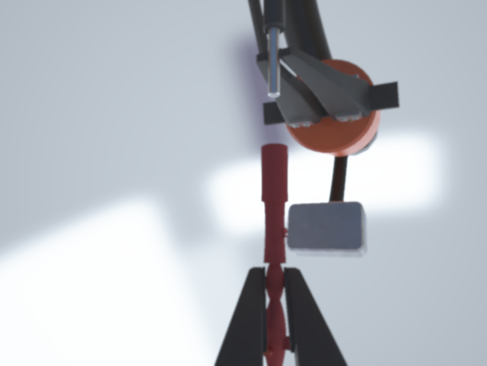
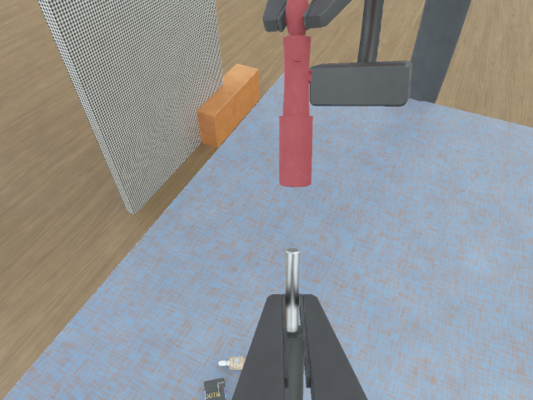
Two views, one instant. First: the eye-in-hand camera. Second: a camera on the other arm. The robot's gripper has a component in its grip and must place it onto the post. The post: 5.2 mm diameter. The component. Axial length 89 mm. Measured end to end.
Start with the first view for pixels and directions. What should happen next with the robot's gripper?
Shift the component 1.8 mm away from the camera. Then guide it straight on.
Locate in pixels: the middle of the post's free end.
[274, 95]
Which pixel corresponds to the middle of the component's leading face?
[274, 146]
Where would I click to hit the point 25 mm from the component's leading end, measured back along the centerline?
[274, 205]
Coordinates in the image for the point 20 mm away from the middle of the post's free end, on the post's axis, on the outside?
[274, 139]
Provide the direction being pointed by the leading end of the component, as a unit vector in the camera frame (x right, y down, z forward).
[0.01, -0.98, 0.18]
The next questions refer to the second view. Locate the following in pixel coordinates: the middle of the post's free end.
[292, 250]
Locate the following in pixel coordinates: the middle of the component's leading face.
[295, 184]
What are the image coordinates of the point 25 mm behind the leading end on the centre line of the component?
[296, 111]
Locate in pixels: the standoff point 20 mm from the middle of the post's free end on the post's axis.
[293, 196]
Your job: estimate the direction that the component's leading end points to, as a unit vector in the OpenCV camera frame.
[0.00, 0.97, 0.23]
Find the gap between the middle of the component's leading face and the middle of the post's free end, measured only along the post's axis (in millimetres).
24.0
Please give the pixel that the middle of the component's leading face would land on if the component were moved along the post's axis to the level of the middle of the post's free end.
[294, 248]
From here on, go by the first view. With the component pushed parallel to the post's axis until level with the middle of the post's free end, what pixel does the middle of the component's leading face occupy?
[274, 93]
